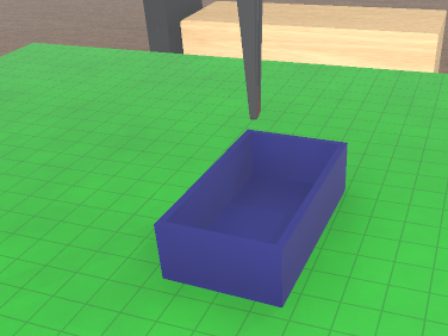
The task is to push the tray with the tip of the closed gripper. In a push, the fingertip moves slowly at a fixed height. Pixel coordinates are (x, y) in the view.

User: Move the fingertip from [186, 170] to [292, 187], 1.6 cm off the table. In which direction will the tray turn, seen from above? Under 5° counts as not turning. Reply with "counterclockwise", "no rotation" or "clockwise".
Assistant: clockwise
